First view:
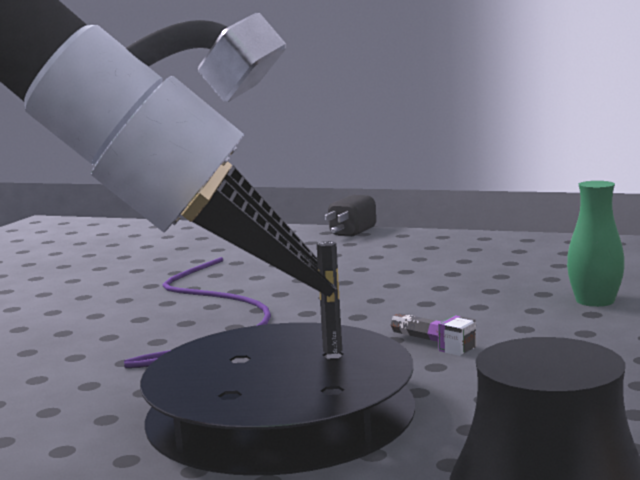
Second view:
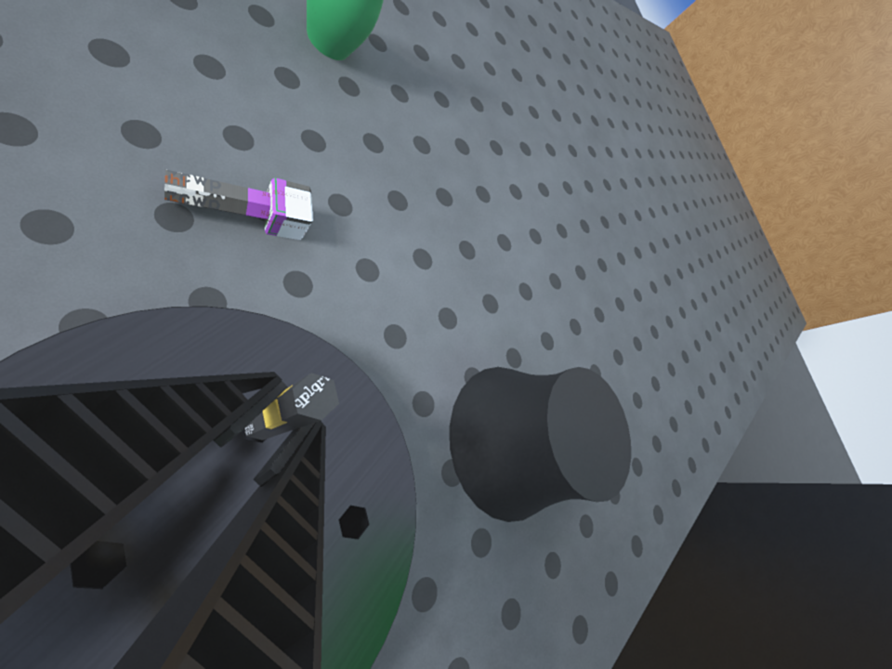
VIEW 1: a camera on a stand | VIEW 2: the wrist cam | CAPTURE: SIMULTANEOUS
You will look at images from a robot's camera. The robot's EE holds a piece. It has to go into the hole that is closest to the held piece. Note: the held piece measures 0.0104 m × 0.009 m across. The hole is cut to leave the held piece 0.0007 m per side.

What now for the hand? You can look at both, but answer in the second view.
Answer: It's lined up and straight, so slide it straight in.
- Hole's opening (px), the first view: (333, 354)
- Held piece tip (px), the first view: (332, 351)
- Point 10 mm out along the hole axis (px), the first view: (331, 336)
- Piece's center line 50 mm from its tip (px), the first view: (327, 260)
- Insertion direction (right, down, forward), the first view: [0.06, 0.97, 0.24]
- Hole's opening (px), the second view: (258, 425)
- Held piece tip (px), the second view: (259, 424)
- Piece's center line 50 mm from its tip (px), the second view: (304, 402)
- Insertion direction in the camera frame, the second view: [-0.57, 0.28, 0.77]
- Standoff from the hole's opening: 1.9 mm
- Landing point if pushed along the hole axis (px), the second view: (258, 425)
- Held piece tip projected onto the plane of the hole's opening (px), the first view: (332, 354)

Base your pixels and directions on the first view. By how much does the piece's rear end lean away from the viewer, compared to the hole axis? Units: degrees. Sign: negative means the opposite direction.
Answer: 0
